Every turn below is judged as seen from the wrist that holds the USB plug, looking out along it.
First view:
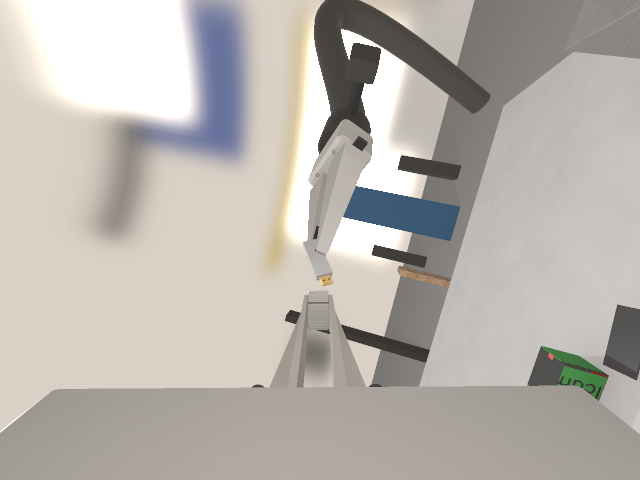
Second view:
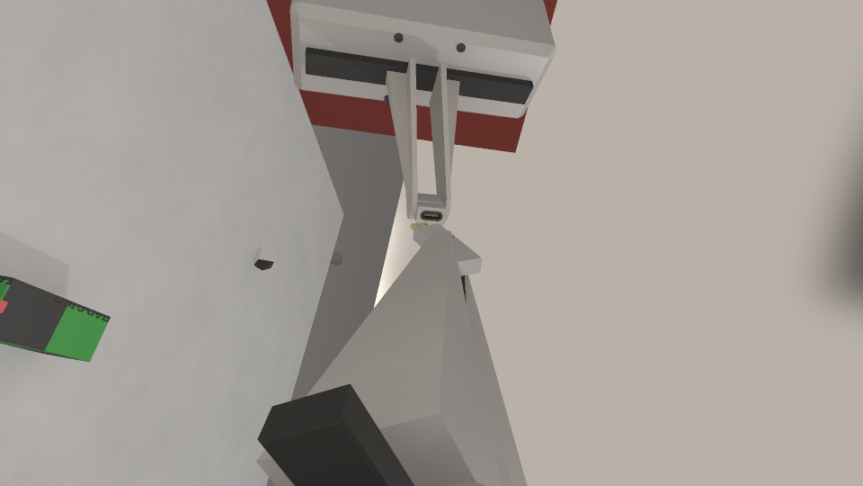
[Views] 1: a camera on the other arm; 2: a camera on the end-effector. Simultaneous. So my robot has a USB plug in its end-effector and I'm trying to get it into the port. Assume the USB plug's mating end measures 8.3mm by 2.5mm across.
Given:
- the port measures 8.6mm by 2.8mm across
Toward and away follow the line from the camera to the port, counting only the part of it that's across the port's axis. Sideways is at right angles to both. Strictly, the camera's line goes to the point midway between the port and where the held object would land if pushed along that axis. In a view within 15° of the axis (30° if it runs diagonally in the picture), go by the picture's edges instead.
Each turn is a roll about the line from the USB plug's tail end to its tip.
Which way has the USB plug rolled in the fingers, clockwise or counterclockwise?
Clockwise
